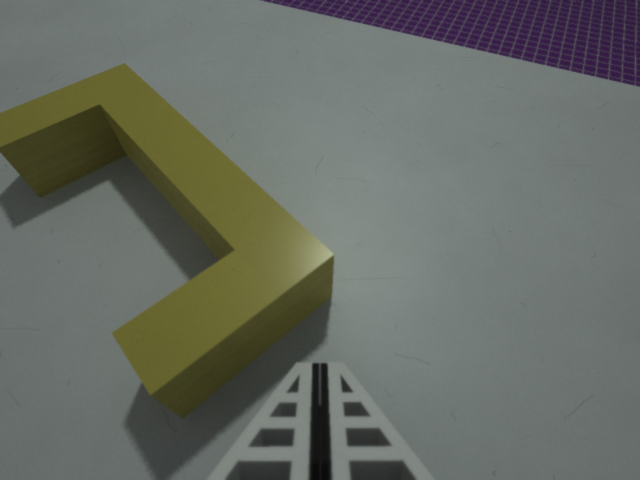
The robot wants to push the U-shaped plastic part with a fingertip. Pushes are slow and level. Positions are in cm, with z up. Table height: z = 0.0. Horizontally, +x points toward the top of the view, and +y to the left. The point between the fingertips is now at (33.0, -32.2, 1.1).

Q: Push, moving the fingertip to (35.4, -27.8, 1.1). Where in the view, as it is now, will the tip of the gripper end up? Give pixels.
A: (184, 298)

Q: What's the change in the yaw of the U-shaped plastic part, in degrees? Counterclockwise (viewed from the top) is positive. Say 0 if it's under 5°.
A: -11
